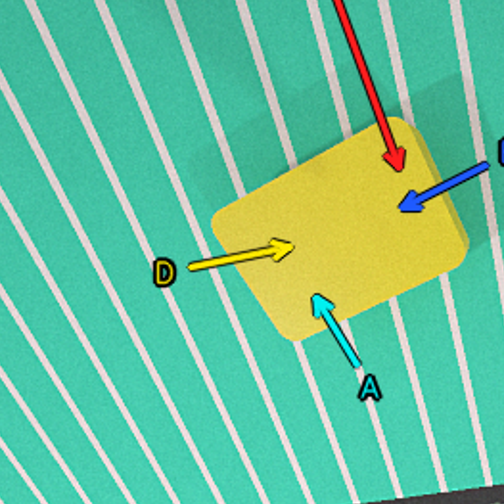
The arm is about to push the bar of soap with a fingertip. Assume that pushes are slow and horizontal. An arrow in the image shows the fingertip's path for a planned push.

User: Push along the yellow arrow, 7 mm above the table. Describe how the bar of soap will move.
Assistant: It slides along with almost no turn.

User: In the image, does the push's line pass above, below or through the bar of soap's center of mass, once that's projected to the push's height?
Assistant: Through it

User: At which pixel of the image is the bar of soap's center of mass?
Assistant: (348, 236)
